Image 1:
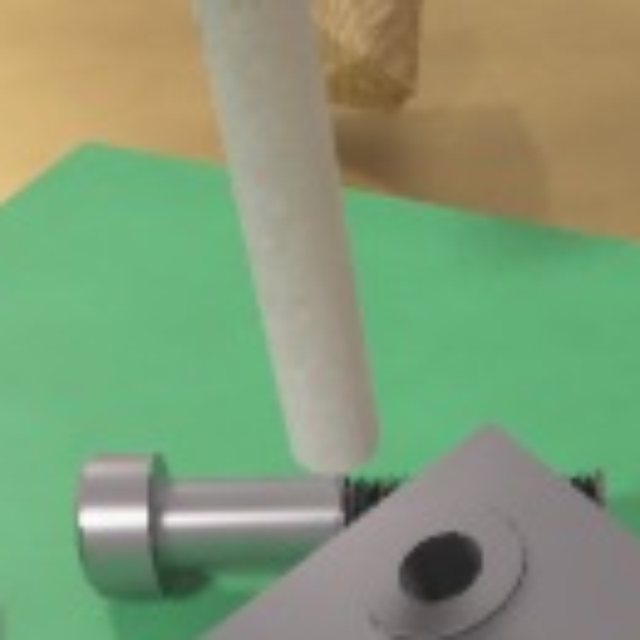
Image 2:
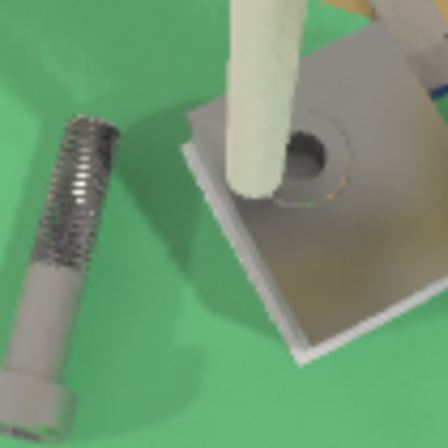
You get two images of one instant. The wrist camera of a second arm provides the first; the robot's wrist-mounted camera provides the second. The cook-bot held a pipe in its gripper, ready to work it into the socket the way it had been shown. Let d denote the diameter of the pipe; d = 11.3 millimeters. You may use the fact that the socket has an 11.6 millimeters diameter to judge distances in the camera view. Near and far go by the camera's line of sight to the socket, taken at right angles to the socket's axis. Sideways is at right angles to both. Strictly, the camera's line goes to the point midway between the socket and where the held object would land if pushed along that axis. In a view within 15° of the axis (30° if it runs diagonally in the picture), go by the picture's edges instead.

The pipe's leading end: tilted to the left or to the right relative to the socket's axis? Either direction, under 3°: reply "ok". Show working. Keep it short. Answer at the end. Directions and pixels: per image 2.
Leading end at (254, 172)
50 mm back along its center line: (264, 47)
If it were straight, that would be at (253, 113)
The difference has a component of 11.8 px to the right
At about 6.32 px/mm, that's 11.8 / 6.32 = 1.9 mm
Its rear end leans asin(1.9 / 50) = 2° that way, so its leading end points to the left
So: ok
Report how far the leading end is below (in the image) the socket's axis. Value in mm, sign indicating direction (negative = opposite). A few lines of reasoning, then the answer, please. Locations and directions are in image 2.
Leading end at (254, 172), socket at (300, 156)
Gap along the axis ≈ 17.1 mm
Pushed straight in, it lands at (254, 187)
Its miss has a component of 30.0 px toward the bottom of the picture
Scale that way ≈ 4.39 px/mm
Offset = 30.0 / 4.39 = 6.8 mm
So: 6.8
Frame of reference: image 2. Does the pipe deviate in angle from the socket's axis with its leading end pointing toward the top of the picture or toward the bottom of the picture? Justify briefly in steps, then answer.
Leading end at (254, 172)
50 mm back along its center line: (264, 47)
If it were straight, that would be at (253, 113)
The difference has a component of 67.8 px toward the top of the picture
At about 5.9 px/mm, that's 67.8 / 5.9 = 11.5 mm
Its rear end leans asin(11.5 / 50) = 13° that way, so its leading end points toward the bottom of the picture
So: down
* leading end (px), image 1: (335, 441)
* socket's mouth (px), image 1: (440, 567)
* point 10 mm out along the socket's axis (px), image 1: (415, 516)
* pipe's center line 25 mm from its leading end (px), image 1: (305, 282)
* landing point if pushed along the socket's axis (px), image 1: (382, 529)
